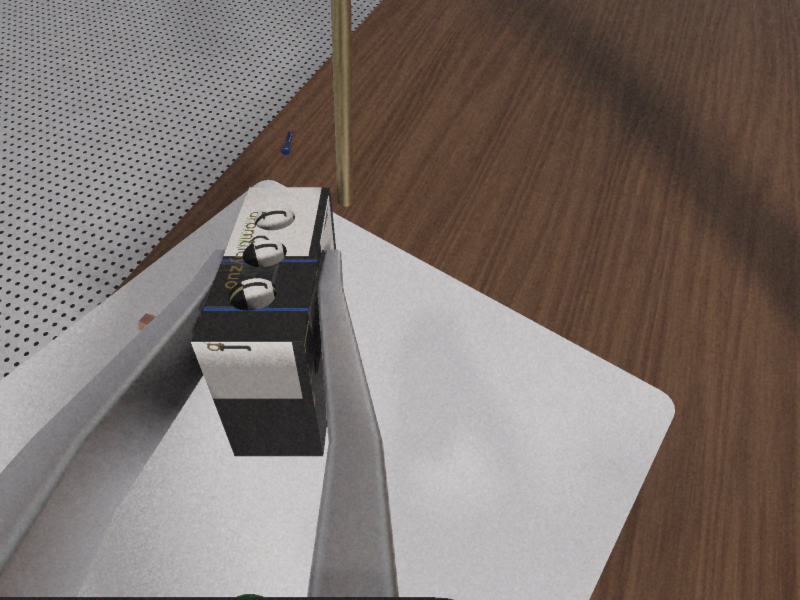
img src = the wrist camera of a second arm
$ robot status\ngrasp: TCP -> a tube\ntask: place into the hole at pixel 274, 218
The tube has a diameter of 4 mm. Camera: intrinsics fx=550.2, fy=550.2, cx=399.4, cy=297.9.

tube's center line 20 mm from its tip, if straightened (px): (339, 127)
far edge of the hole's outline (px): (274, 207)
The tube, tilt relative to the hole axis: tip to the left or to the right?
left
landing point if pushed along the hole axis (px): (348, 237)
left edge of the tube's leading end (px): (337, 202)
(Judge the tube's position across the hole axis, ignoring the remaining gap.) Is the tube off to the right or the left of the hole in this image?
The right
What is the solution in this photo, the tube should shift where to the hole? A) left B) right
A
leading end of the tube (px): (345, 202)
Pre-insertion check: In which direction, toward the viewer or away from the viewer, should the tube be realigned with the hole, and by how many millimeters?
Away from the viewer, 13.1 mm
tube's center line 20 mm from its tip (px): (343, 127)
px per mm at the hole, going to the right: 3.6
